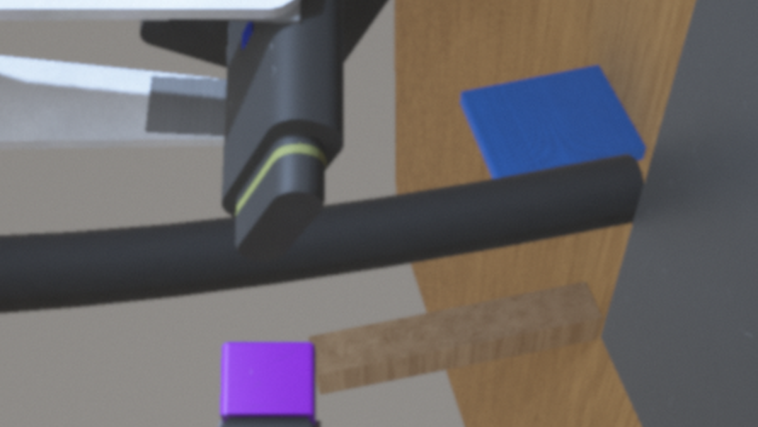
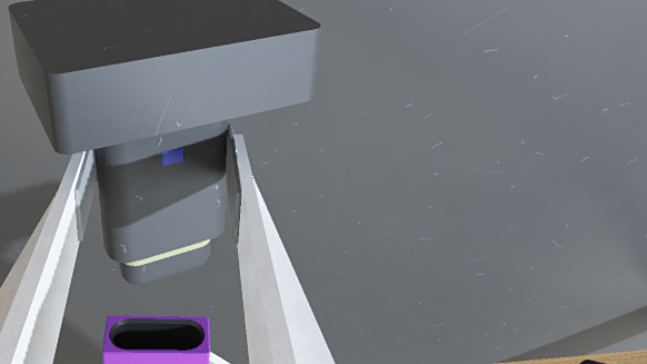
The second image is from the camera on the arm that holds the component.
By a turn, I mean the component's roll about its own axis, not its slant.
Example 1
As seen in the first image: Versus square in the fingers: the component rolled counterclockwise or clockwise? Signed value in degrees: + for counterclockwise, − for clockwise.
-23.6

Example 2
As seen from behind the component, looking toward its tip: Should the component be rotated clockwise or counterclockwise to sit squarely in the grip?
clockwise

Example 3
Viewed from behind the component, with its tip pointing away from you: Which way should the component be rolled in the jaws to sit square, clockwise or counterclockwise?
clockwise

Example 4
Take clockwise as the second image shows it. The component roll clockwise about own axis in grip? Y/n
no
